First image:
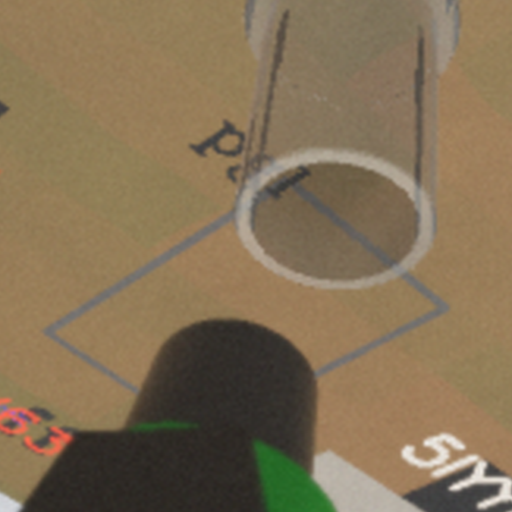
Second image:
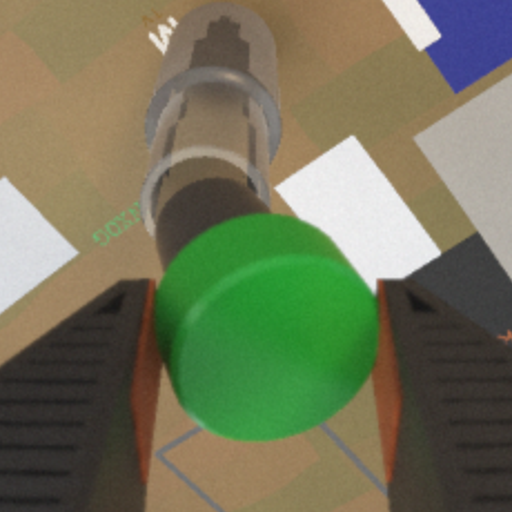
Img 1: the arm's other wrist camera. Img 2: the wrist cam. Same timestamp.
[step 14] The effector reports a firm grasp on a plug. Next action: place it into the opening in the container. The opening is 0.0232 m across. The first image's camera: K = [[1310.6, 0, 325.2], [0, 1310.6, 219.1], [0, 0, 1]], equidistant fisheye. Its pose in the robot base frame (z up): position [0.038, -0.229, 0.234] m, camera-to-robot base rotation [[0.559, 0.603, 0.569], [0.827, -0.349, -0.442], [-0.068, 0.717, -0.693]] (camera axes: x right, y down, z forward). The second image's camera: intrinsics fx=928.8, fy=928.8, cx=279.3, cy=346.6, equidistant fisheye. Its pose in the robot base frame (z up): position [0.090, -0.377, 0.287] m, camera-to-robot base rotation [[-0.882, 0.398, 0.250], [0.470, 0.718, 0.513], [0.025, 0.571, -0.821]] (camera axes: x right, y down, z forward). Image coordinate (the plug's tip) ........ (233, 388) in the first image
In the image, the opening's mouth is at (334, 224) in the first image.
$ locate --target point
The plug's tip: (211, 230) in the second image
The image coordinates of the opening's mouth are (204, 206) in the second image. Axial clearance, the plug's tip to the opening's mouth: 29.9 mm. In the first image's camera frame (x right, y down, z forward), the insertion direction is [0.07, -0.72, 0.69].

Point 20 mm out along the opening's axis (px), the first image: (324, 339)
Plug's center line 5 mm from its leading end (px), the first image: (227, 414)
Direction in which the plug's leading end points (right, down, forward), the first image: [0.09, -0.49, 0.87]
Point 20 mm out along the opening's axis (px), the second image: (200, 252)
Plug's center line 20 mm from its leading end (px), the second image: (242, 285)
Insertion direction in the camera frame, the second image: [-0.02, -0.57, 0.82]
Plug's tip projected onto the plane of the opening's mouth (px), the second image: (217, 163)
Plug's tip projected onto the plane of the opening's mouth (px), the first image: (258, 211)
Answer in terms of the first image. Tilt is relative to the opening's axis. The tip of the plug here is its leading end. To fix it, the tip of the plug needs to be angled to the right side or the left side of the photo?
It needs to be angled to the left side.
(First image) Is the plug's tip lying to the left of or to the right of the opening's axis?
Left
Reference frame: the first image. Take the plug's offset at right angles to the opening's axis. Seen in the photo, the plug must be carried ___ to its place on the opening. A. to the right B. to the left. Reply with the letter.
A
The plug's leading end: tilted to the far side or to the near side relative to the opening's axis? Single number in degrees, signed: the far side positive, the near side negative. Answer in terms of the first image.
16.0
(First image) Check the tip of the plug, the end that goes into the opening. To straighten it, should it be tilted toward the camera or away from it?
Toward the camera
